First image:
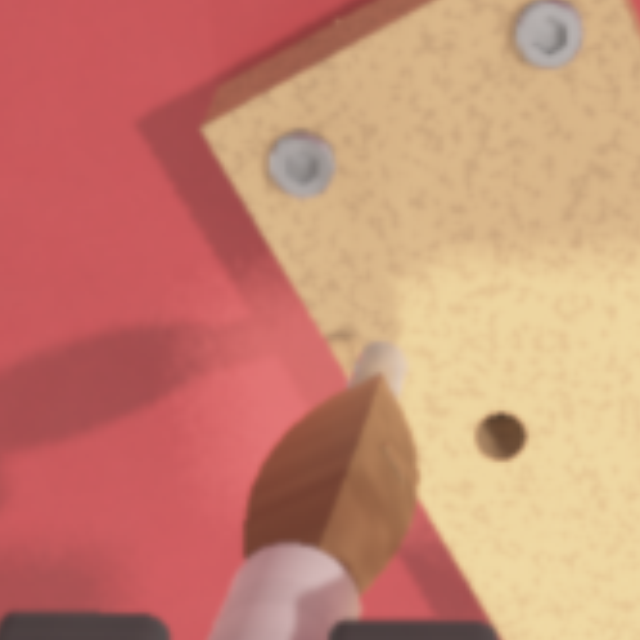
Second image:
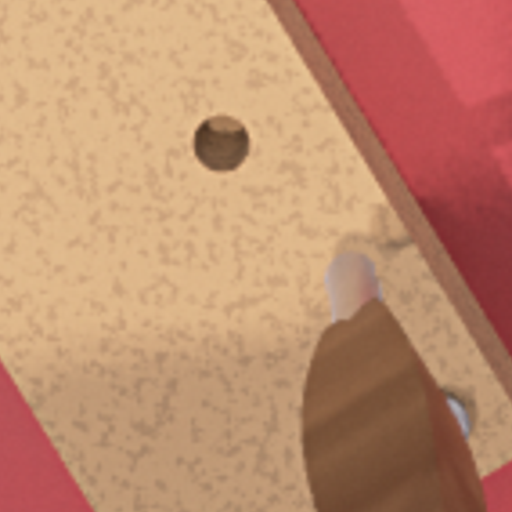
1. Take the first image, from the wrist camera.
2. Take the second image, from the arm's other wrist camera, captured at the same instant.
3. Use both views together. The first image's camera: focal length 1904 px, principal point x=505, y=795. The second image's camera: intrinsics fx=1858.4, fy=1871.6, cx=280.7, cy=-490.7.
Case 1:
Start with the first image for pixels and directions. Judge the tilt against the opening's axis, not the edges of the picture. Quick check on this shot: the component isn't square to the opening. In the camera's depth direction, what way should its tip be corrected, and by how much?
Toward the camera, 2°

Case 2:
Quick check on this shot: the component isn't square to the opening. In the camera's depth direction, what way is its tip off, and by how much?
Away from the camera, 2°

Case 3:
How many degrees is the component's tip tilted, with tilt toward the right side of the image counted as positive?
5°

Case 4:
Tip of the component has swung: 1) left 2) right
2

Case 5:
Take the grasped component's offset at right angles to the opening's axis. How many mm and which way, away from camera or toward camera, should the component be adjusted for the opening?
7.6 mm away from the camera.

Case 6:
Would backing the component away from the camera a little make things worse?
No

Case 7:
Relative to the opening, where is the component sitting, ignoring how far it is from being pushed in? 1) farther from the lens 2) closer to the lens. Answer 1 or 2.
2

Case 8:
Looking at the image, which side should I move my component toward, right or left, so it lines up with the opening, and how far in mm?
Right, 9.6 mm
